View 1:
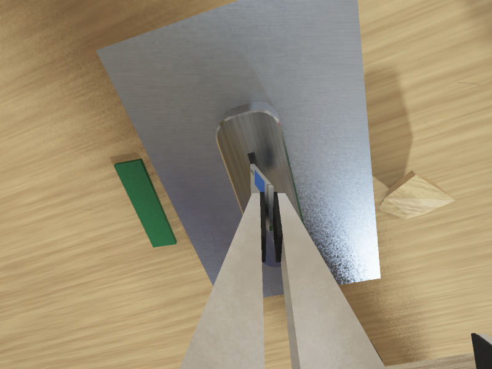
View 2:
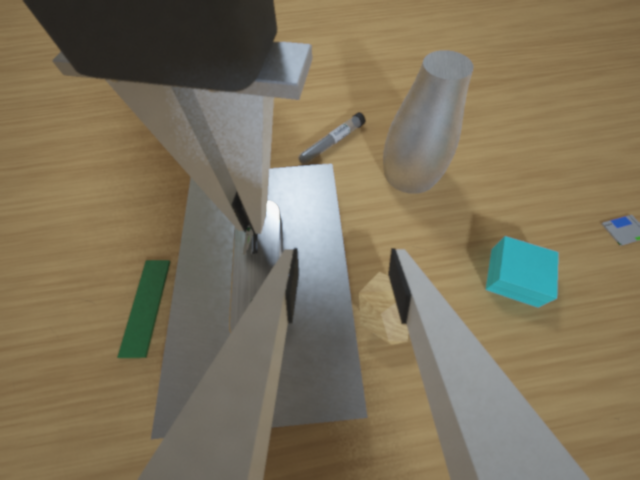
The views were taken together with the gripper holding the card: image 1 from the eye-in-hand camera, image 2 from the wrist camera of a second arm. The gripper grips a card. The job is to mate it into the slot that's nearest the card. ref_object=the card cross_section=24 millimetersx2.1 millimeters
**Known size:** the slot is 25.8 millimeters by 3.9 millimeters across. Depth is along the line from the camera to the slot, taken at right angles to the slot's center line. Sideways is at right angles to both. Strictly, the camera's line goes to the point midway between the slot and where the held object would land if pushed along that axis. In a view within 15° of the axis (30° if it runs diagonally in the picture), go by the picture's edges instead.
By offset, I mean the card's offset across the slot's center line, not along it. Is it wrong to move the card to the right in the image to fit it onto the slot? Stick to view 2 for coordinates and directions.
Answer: No
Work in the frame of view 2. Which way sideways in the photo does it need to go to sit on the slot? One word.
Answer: right
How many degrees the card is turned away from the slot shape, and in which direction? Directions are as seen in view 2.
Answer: 15° clockwise
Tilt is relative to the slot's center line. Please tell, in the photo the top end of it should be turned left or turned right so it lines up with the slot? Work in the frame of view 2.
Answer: left
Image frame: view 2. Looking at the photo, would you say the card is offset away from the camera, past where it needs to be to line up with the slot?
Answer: No
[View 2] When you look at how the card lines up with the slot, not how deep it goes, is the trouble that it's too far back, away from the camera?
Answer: No
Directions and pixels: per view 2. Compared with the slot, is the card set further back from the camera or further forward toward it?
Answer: Further forward
